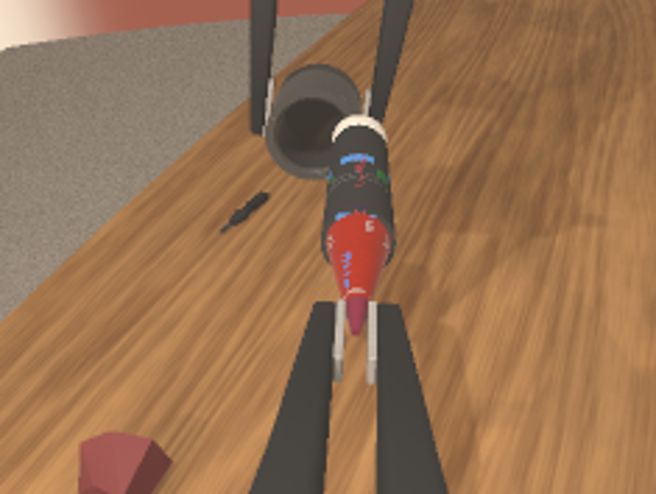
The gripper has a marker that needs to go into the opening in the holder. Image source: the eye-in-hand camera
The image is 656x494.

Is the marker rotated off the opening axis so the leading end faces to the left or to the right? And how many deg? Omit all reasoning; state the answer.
0°
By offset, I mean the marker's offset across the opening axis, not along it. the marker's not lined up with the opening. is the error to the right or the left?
to the right
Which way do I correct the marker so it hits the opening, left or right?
left
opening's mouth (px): (313, 135)
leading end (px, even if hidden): (359, 140)
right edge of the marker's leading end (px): (383, 142)
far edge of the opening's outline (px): (310, 169)
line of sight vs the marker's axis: 17°
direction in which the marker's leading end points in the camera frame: [0.14, -0.56, 0.82]
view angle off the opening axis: 17°
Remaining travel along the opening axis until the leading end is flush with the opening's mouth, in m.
Can't tell exactly at this size: roughly 0.0000 to 0.0160 m. A closer look would settle it.
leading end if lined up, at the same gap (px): (312, 138)
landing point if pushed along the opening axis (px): (359, 137)
